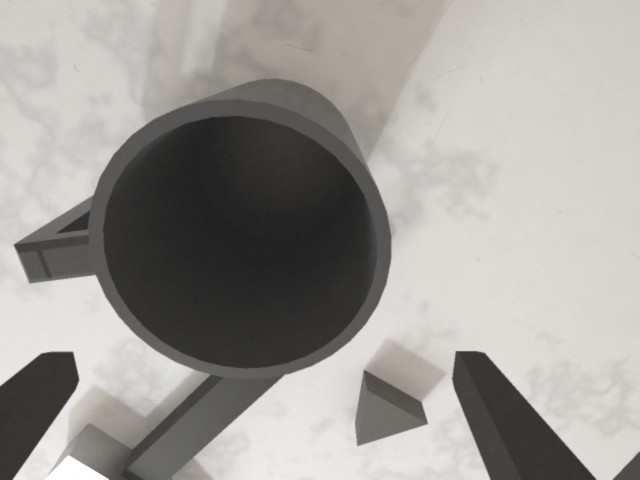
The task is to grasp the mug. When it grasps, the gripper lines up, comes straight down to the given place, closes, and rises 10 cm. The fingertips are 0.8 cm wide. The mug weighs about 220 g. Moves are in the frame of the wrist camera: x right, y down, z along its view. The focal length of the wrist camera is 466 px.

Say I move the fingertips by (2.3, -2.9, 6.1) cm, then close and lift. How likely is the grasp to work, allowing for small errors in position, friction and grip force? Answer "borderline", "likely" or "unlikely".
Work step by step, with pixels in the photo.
Open fingertips: (243, 225) and (469, 225)
Their height above the table: 6.1 cm
Way in: clear.
The fingers overlap it by 4.0 cm from their tips.
Width at the pads: 0.4 cm
Once gripped, the pads press on it head-on.
Weight: about 220 g
Center of mass: (247, 194), 4.1 cm horizontally from the middle of where it's gripped
The pads can hold that.
Answer: likely

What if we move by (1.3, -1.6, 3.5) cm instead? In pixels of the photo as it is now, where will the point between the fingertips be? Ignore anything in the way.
(327, 270)

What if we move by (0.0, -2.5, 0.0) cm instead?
(265, 237)
